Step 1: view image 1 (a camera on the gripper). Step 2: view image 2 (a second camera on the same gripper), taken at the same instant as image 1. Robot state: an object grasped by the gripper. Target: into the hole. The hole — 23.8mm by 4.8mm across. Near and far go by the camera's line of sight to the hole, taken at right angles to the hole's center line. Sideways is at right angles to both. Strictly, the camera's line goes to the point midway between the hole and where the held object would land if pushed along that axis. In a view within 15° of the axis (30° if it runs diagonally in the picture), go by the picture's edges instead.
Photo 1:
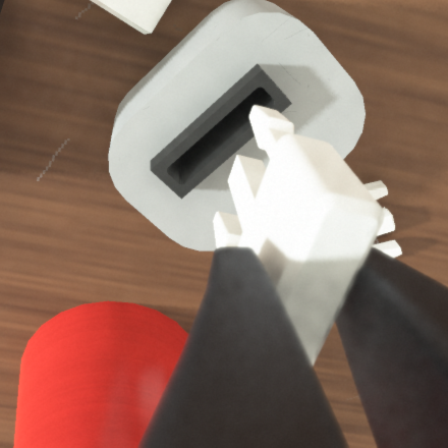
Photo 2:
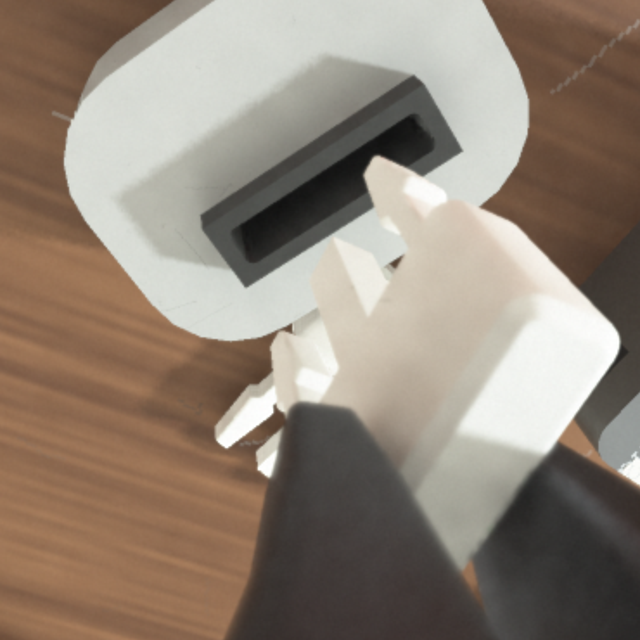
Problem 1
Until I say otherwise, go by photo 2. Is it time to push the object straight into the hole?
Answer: Not yet. Twist the object 31 degrees clockwise, as seen from its back end. Move the object 0.22 cm right. Then guide it straight in.
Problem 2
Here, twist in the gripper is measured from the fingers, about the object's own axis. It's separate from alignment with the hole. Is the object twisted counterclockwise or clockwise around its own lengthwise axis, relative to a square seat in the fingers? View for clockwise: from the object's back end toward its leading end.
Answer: clockwise
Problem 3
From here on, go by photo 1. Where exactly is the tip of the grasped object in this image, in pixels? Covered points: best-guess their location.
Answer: (244, 169)
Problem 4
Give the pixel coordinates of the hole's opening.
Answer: (219, 137)
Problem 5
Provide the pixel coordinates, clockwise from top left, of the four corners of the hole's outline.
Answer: (164, 170), (260, 84), (277, 103), (181, 186)
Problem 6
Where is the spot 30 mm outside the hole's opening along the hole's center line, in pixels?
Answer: (246, 218)
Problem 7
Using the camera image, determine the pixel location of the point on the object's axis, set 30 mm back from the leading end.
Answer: (289, 288)
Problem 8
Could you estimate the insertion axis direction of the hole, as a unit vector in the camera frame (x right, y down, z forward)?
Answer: [-0.05, -0.42, 0.91]
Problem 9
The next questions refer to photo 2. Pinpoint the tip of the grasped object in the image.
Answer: (339, 264)
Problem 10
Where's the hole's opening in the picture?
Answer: (331, 190)
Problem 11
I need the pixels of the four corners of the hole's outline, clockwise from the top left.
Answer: (226, 233), (417, 109), (439, 146), (250, 266)
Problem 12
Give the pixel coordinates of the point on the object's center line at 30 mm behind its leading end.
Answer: (421, 458)
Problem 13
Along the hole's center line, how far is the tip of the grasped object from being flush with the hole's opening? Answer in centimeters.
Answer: 1.73 cm
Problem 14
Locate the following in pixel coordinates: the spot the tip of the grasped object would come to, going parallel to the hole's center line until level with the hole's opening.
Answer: (312, 200)
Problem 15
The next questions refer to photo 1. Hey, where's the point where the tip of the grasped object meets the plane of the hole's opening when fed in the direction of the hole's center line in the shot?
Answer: (229, 130)
